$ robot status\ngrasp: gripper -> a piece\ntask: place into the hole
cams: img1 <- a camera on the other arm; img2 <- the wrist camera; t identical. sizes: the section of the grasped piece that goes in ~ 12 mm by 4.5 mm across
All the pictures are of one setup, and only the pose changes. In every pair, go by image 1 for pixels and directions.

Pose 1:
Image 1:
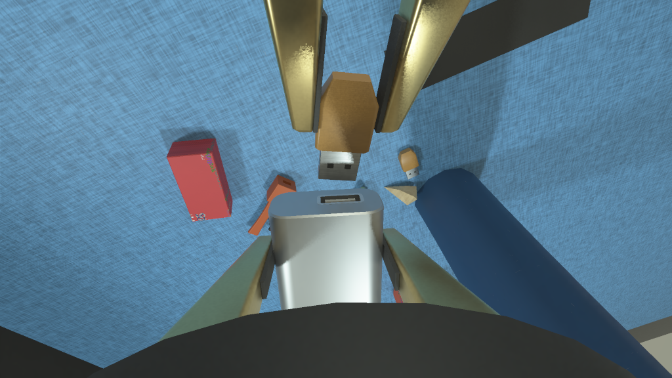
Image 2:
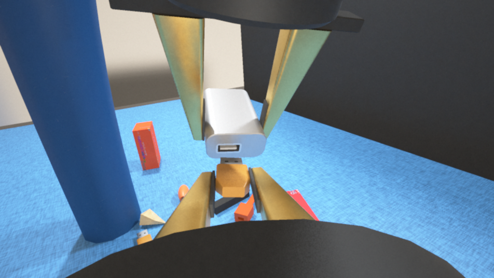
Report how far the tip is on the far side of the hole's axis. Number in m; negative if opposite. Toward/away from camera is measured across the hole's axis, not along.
0.0042

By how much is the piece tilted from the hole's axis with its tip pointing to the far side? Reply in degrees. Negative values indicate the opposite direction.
19

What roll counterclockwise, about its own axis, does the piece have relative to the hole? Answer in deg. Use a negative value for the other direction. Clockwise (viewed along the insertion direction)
0

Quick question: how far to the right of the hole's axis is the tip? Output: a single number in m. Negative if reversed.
-0.0009
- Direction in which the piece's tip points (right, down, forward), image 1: [-0.10, 0.74, 0.66]

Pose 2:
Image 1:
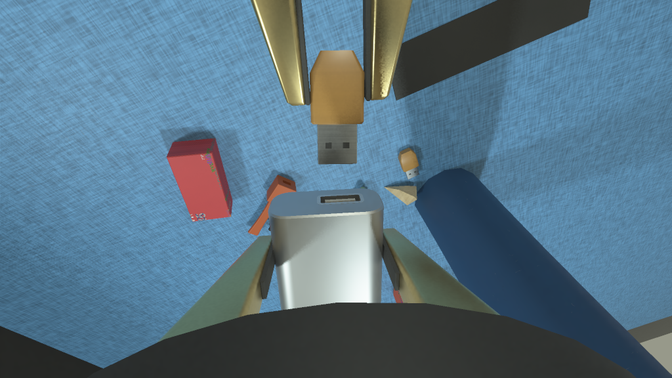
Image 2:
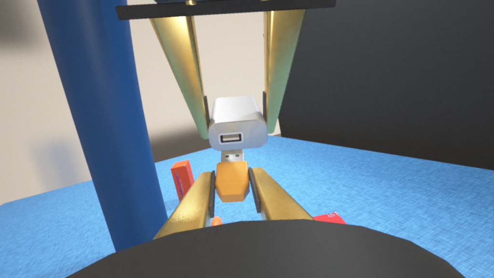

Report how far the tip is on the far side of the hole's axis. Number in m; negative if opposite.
0.0039

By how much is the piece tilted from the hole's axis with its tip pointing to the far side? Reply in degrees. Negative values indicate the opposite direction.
-9

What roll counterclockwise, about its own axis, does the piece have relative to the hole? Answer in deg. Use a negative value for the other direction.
-1

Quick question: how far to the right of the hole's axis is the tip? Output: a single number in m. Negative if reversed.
-0.0006
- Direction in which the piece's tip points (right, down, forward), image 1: [0.01, 0.97, 0.23]

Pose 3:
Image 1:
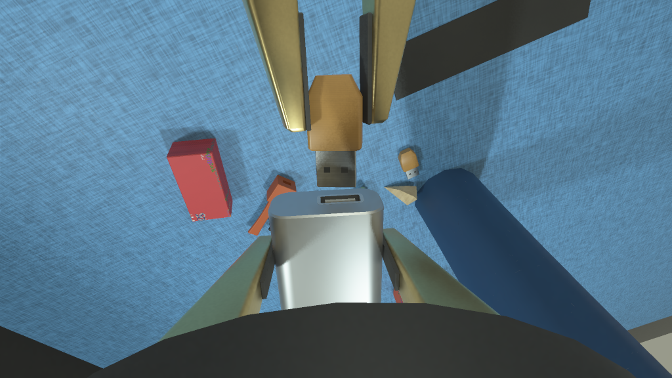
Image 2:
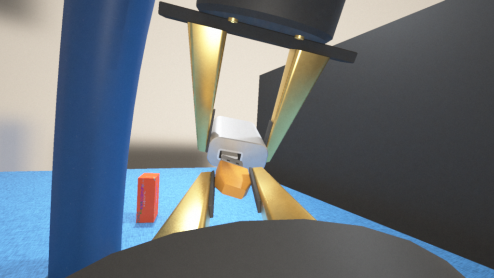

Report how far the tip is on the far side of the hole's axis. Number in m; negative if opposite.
0.0014

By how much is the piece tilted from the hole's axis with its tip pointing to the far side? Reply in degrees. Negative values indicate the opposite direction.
0

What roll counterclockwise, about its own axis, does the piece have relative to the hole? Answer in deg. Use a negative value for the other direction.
-10

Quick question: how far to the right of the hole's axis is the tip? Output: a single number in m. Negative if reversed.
-0.0008
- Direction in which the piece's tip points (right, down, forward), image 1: [0.04, 0.92, 0.39]

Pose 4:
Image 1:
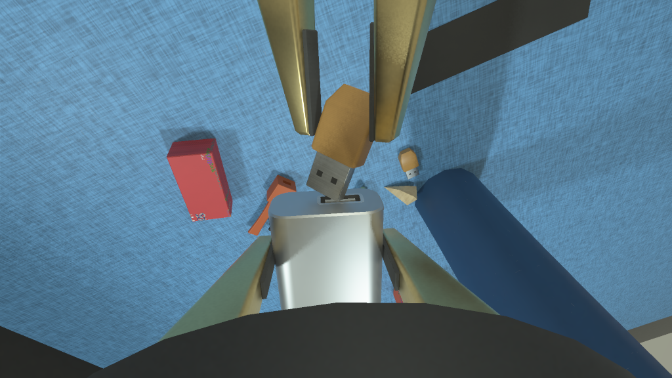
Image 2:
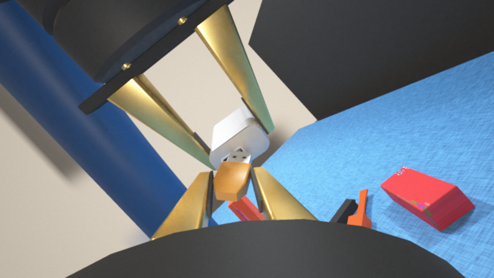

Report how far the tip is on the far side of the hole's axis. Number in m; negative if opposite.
0.0004

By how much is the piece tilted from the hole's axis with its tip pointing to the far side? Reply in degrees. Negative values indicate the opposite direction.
-1

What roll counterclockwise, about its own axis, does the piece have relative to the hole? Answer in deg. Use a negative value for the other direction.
-32

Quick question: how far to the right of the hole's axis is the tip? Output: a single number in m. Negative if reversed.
-0.0049
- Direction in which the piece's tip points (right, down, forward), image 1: [-0.32, 0.88, 0.34]
